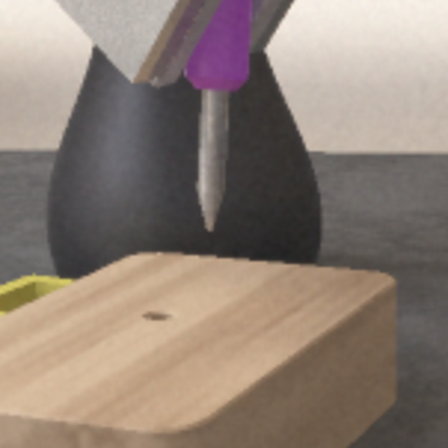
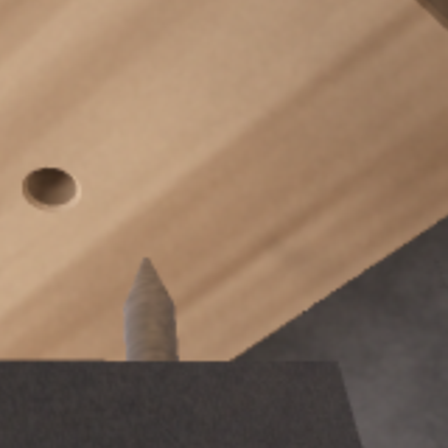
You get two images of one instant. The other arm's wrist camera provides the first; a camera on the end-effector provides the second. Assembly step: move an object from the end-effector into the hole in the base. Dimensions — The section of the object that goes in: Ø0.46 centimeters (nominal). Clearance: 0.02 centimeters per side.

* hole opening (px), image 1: [160, 315]
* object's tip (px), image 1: [209, 231]
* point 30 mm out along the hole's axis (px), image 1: [152, 137]
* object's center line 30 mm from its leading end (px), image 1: [217, 51]
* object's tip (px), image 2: [146, 259]
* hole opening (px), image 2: [51, 190]
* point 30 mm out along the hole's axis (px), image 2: [18, 416]
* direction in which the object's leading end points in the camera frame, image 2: [-0.10, -0.67, 0.73]
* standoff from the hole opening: 12.9 mm
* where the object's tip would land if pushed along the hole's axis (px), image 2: [153, 170]
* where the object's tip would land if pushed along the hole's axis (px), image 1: [211, 304]

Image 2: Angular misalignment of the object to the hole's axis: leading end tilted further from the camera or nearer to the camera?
further

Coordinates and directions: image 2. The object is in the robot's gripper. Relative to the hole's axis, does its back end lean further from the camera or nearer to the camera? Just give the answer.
nearer

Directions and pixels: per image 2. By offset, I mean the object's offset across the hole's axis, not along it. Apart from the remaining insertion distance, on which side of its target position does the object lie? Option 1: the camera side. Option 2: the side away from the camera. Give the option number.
1

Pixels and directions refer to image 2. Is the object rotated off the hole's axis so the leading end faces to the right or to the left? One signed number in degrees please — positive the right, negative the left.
-5

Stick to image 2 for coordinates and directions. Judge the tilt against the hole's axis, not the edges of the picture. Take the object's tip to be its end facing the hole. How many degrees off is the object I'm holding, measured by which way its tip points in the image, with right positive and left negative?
-5°
